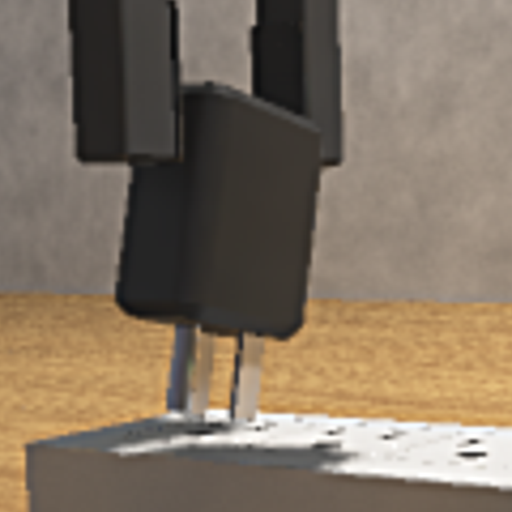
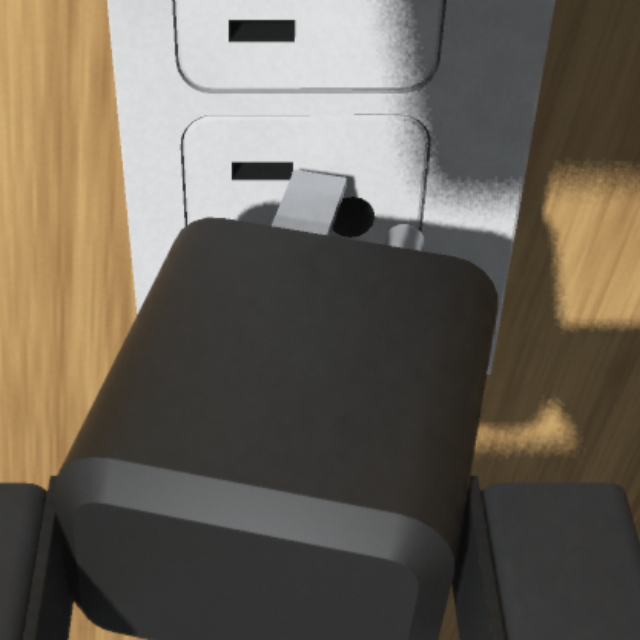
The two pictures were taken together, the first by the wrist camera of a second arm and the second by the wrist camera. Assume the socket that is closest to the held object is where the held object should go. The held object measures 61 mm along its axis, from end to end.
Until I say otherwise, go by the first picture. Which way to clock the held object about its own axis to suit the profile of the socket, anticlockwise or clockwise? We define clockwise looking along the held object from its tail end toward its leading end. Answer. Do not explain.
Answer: Anticlockwise
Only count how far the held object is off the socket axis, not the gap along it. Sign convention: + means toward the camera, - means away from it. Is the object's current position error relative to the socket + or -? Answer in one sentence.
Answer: The error is +.
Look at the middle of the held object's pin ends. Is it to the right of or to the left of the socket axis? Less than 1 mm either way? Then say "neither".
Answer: Left
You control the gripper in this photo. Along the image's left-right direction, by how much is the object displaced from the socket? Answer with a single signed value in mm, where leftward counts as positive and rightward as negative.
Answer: +3.9 mm
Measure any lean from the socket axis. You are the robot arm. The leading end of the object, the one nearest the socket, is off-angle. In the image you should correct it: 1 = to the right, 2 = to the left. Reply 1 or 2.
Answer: 1
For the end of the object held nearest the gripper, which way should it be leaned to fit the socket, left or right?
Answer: left
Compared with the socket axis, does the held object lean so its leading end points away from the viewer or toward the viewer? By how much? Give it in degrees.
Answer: 9° toward
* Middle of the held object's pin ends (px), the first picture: (199, 416)
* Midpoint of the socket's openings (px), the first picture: (220, 429)
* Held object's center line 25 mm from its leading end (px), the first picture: (214, 286)
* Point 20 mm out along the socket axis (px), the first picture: (216, 327)
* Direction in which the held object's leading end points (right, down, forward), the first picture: [-0.10, 0.99, -0.11]
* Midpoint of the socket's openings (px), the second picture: (303, 217)
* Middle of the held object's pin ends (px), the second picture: (357, 231)
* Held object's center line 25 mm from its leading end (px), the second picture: (318, 355)
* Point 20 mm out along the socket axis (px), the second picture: (307, 316)
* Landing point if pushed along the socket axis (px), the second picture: (356, 215)
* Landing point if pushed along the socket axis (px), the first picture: (199, 434)
